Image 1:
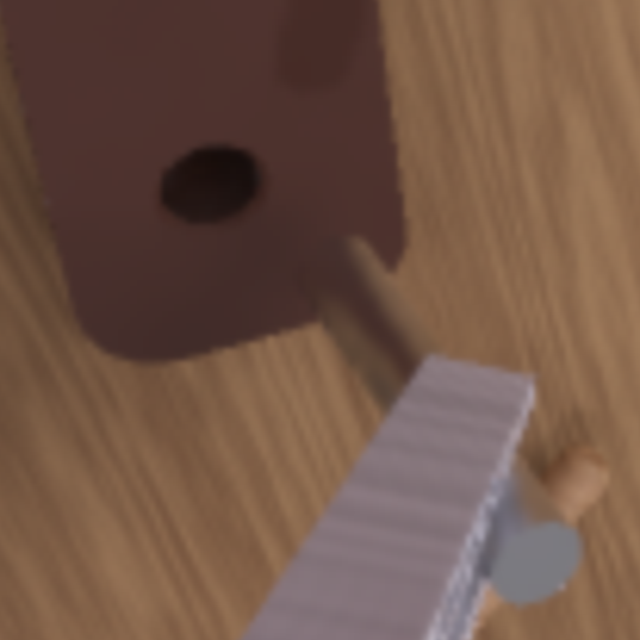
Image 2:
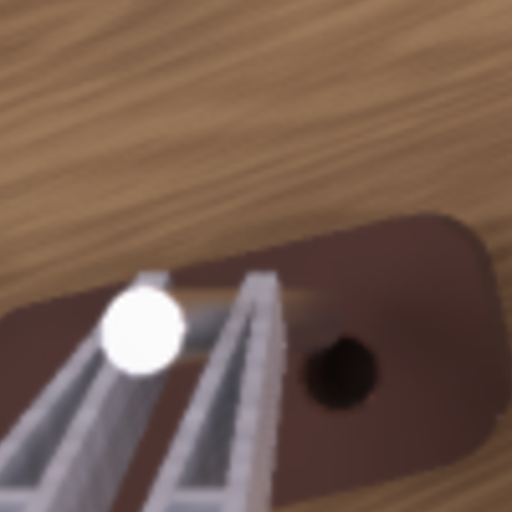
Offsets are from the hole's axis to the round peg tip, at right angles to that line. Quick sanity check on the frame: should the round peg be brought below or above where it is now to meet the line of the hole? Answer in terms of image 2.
Below
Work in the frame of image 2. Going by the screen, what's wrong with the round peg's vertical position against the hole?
It's high
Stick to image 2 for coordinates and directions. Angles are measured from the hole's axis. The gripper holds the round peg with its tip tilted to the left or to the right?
The tip is tilted to the right.
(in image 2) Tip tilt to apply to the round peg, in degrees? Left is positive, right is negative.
+7.8°
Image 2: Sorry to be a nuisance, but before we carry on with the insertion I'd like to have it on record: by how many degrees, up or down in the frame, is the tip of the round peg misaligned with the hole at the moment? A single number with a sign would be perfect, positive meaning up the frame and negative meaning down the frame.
-3.6°
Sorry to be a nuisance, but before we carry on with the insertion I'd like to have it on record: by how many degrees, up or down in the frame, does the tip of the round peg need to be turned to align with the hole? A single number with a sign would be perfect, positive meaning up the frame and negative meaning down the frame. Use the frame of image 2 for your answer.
+3.6°
